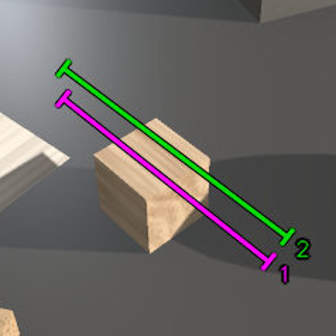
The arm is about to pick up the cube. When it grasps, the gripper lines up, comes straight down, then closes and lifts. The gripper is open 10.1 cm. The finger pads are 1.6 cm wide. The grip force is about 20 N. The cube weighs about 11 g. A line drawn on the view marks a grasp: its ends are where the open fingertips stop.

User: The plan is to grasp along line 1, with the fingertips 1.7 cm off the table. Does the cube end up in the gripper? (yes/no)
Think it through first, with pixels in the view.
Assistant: Open fingertips: (63, 98) and (268, 261)
Way in: clear.
The fingers overlap it by 0.9 cm from their tips.
Width at the pads: 2.5 cm
Once gripped, the pads press on it head-on.
Weight: about 11 g
Center of mass: (152, 184), 0.2 cm horizontally from the middle of where it's gripped
The pads can hold that.
Answer: yes
